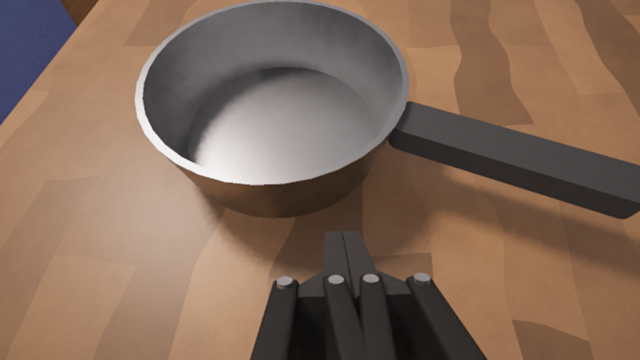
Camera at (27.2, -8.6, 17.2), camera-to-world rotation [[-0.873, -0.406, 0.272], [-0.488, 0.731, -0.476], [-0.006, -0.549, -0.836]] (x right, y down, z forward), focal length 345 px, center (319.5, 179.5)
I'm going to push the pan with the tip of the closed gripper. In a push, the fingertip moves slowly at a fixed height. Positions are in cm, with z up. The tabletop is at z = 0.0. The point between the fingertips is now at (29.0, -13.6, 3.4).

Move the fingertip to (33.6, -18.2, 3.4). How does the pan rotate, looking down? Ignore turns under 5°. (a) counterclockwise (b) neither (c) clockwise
b
